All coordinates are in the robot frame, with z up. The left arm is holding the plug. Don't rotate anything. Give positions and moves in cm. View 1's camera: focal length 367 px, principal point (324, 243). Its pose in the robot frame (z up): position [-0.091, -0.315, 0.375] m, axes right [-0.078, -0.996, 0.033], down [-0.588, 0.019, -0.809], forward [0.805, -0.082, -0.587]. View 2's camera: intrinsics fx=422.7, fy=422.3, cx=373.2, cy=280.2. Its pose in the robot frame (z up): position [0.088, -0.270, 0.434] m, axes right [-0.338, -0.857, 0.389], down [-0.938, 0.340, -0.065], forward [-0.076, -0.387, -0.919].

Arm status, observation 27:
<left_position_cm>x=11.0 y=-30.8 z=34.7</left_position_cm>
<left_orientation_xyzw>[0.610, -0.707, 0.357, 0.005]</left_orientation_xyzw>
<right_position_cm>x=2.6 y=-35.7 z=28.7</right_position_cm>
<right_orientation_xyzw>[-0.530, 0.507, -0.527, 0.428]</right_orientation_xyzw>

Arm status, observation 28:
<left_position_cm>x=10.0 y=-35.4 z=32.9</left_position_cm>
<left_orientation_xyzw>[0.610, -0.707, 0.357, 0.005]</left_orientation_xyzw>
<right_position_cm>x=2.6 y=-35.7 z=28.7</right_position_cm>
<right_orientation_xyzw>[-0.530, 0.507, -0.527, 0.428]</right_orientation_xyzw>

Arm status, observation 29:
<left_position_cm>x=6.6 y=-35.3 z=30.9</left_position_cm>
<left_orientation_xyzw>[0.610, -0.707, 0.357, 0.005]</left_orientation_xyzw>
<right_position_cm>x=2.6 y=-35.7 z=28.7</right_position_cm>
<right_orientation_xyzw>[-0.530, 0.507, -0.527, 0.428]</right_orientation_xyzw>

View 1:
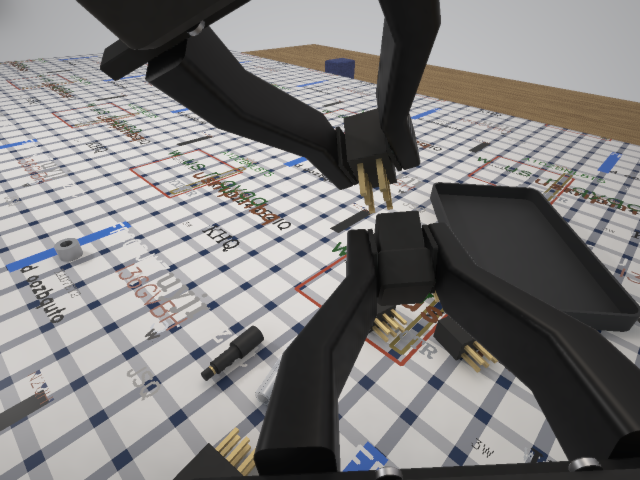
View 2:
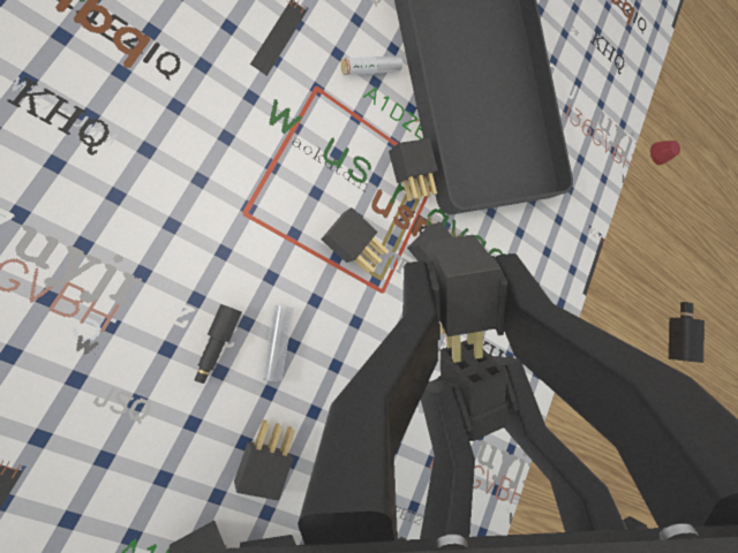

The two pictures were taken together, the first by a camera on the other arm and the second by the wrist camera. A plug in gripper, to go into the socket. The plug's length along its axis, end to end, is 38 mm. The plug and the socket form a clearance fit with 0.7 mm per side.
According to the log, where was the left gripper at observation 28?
x=10.0 y=-35.4 z=32.9
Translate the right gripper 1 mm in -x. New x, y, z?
x=2.5 y=-35.7 z=28.7
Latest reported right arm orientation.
[-0.530, 0.507, -0.527, 0.428]
